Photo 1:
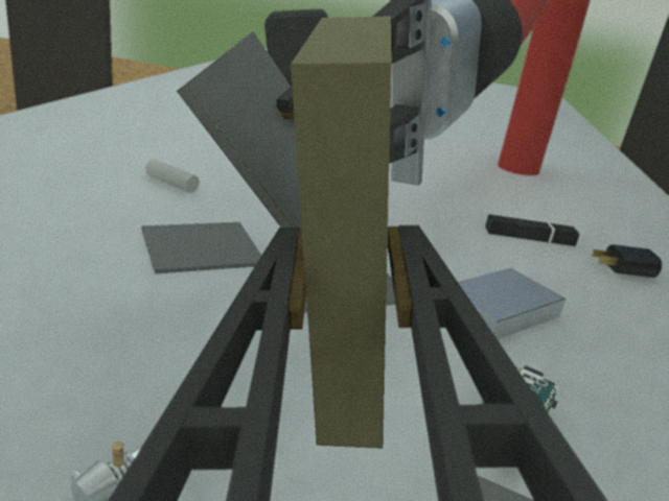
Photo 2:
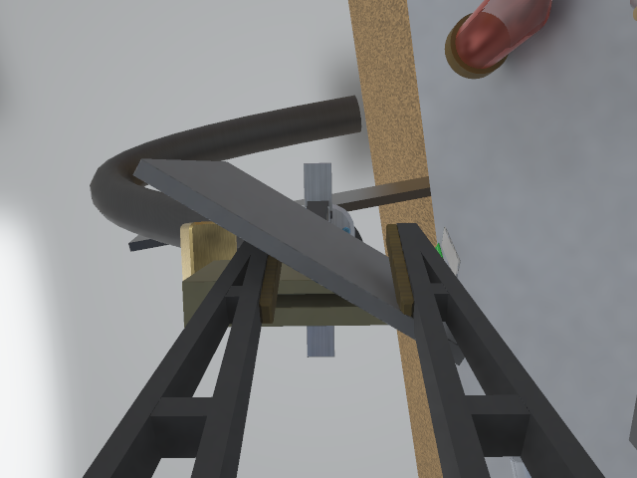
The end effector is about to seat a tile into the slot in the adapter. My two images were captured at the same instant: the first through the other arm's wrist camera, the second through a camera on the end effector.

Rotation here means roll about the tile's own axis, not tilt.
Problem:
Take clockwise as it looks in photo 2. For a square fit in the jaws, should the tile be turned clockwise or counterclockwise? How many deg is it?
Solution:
Counterclockwise, 32°
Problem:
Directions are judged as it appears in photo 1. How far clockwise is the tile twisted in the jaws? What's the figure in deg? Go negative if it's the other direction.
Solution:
-32
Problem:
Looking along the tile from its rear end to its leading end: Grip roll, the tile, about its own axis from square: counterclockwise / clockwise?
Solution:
Clockwise
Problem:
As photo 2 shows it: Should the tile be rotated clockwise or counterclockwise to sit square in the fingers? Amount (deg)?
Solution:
Counterclockwise, 32°
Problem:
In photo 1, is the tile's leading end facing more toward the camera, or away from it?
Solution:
Toward
